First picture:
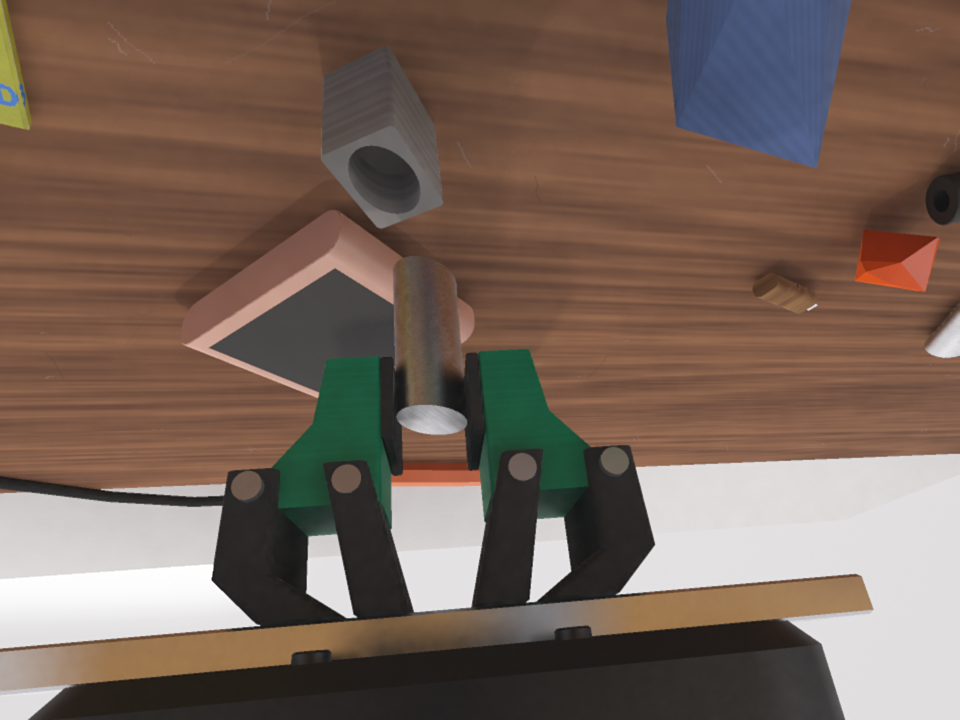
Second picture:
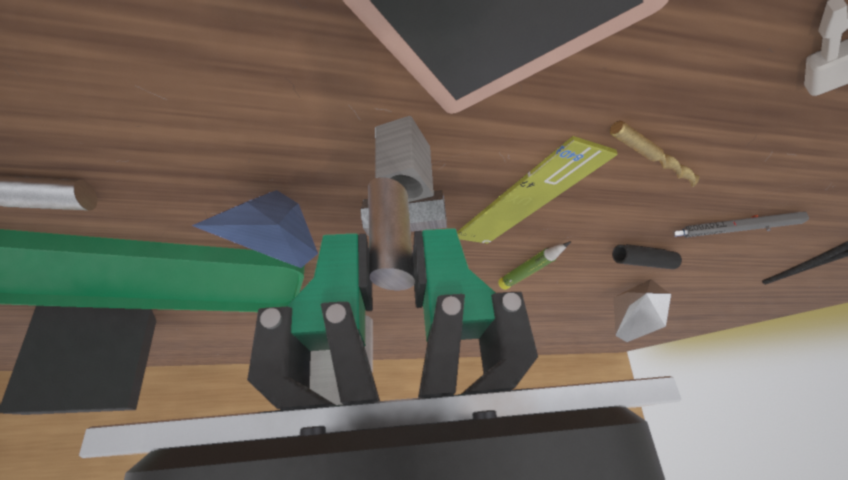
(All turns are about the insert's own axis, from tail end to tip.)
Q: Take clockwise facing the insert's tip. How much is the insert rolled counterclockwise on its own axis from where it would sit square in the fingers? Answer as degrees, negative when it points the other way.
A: -25
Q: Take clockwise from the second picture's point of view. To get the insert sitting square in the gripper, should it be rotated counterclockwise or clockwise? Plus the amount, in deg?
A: clockwise, 25 degrees
